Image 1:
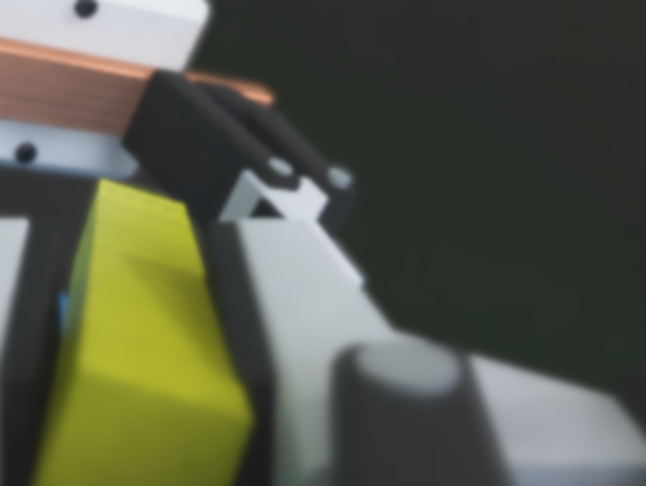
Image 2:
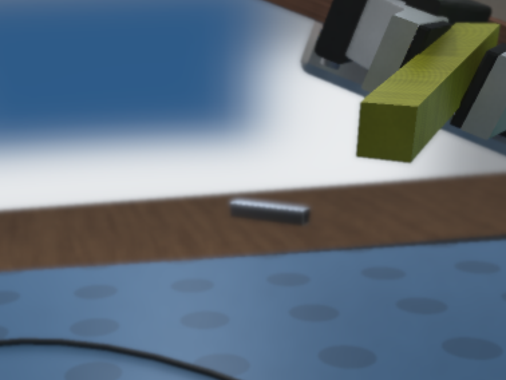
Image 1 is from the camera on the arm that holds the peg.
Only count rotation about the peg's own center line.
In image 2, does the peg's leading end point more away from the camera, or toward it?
toward
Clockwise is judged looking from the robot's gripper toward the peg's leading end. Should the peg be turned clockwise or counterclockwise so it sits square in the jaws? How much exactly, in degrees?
counterclockwise, 18°
